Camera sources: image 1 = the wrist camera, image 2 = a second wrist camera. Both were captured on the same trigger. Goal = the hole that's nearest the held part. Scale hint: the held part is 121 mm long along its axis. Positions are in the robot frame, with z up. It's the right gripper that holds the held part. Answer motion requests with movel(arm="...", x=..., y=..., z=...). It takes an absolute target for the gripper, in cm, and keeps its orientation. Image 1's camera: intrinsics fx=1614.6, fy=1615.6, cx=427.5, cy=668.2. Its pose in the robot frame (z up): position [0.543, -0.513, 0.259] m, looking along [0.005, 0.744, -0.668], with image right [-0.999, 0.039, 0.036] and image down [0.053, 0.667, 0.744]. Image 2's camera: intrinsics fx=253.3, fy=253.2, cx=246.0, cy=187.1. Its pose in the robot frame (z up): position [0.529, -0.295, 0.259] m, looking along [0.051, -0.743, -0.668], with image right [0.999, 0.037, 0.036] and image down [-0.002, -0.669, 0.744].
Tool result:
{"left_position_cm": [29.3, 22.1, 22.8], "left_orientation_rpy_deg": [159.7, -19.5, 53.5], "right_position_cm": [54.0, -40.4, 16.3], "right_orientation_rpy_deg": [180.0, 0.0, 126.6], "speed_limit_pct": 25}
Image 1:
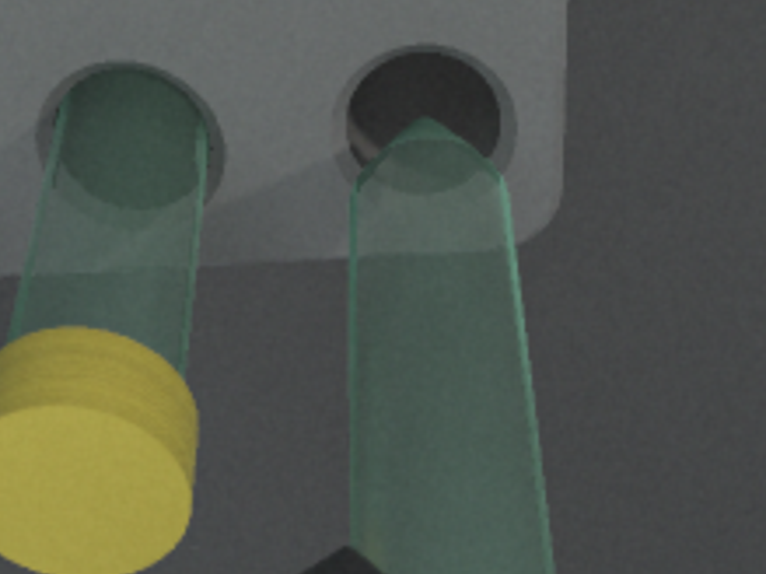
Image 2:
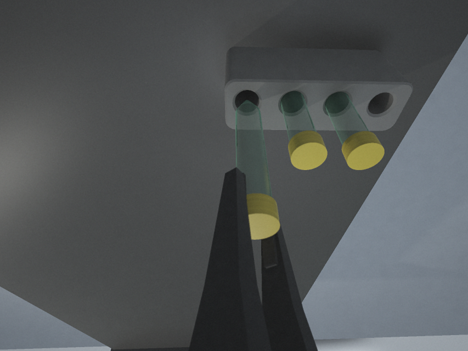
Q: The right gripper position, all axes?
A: [54.0, -40.4, 16.3]
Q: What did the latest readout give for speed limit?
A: 25%
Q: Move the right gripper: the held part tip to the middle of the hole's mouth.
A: movel(arm="right", x=54.0, y=-40.4, z=16.3)
